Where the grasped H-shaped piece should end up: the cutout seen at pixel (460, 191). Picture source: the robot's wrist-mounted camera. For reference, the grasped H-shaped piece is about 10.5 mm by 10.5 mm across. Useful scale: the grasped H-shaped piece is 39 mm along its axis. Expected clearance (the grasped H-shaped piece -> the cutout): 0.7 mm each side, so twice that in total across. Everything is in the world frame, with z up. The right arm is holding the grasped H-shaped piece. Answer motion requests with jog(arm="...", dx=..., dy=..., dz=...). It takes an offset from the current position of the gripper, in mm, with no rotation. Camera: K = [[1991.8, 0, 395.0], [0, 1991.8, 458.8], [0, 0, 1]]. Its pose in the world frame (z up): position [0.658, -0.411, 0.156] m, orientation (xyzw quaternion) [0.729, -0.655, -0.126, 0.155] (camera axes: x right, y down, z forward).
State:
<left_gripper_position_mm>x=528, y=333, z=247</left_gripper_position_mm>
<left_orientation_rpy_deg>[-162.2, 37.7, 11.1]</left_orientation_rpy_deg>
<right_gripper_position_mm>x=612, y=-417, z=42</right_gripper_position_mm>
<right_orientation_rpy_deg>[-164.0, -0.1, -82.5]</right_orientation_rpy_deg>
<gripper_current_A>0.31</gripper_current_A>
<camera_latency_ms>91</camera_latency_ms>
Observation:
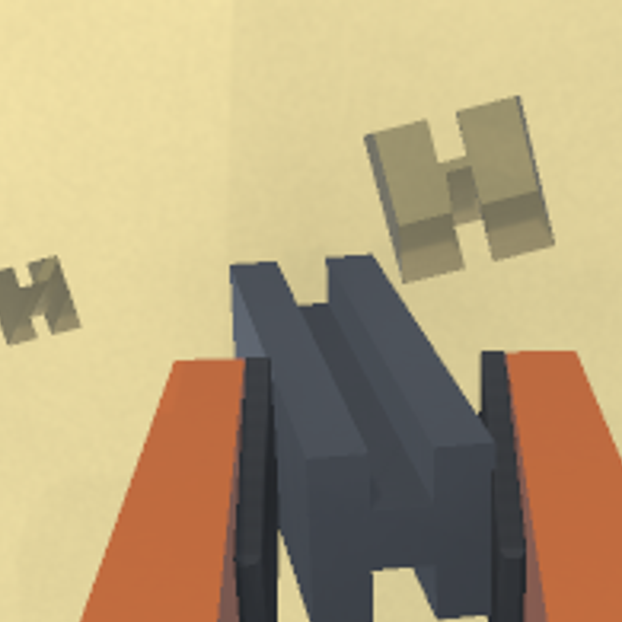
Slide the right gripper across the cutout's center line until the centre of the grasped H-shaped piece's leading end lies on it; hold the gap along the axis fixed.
jog(arm="right", dx=10, dy=-11, dz=0)
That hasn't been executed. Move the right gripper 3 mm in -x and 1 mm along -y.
jog(arm="right", dx=-3, dy=-1, dz=0)
